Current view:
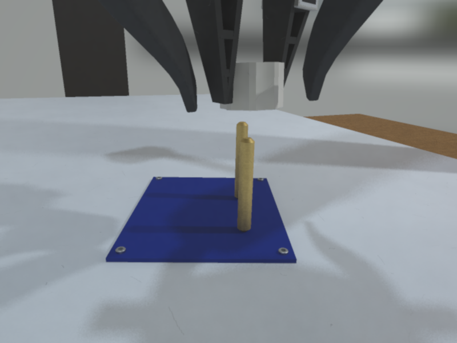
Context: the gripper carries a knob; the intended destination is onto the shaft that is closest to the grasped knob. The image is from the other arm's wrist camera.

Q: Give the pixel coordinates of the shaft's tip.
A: (247, 137)
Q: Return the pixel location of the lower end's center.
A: (251, 107)
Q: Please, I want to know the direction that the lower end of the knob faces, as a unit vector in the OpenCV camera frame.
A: [0.02, 0.96, 0.28]
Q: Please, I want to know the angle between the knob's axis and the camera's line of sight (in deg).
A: 85
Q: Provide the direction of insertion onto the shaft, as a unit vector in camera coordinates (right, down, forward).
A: [-0.02, 0.95, 0.32]
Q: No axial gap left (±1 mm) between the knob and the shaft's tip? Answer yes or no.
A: no
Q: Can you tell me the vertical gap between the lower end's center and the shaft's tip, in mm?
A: 15.2
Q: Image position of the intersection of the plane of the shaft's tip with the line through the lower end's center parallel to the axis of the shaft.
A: (250, 138)
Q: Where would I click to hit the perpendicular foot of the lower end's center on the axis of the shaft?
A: (248, 107)
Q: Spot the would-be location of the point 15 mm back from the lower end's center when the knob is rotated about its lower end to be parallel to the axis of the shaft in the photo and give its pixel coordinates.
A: (252, 75)
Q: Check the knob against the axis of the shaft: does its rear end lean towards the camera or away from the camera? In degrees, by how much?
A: 2° away
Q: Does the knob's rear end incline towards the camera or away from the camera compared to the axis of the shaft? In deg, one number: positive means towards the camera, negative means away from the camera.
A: -2
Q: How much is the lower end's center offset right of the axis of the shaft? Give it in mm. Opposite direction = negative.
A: 1.3
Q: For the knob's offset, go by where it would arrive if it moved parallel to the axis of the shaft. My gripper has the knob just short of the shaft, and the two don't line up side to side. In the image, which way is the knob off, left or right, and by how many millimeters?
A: Right, 1.3 mm
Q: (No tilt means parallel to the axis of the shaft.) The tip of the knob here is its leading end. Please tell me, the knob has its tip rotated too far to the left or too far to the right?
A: Too far to the right.
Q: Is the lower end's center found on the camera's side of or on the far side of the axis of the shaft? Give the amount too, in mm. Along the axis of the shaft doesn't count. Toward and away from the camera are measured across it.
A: Unclear from this view: probably between 7.0 mm to the camera's side and 3.0 mm to the far side. I'd look again from closer, or from another side.
